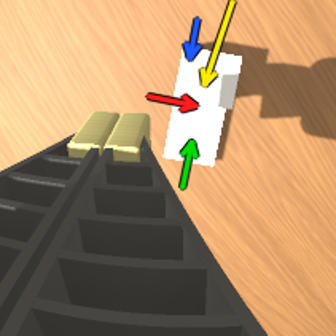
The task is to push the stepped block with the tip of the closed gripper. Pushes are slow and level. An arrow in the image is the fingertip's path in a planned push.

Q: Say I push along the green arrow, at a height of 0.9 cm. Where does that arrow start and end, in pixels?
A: From [182, 187] to [191, 142]

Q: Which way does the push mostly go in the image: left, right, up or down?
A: up

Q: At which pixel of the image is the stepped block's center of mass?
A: [202, 92]

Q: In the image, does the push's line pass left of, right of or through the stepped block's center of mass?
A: Through it

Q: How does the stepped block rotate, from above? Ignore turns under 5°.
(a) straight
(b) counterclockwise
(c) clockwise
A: a
